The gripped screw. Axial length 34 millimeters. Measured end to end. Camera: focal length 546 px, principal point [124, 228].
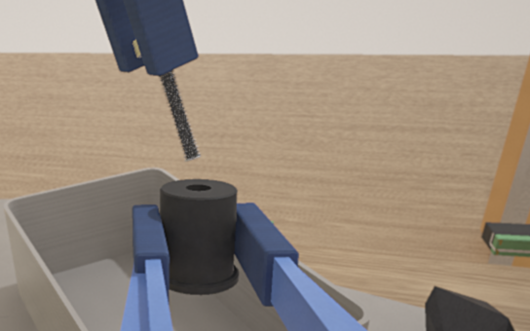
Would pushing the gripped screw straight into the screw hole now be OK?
No. Tilt the gripped screw's tail end 18.6 degrees right and 7.0 degrees to the near side, pivoting on its tip. Shift the gripped screw 1.6 mm right and 13.1 mm to the near side. Then slide it straight in.
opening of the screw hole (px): [198, 187]
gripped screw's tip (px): [193, 159]
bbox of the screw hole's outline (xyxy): [185, 184, 211, 191]
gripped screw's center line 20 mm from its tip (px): [170, 87]
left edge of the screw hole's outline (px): [185, 187]
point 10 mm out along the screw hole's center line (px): [199, 148]
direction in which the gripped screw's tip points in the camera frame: [0.32, 0.93, 0.16]
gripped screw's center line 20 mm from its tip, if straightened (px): [194, 83]
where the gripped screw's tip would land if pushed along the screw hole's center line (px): [192, 175]
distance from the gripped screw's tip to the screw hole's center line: 13.2 mm
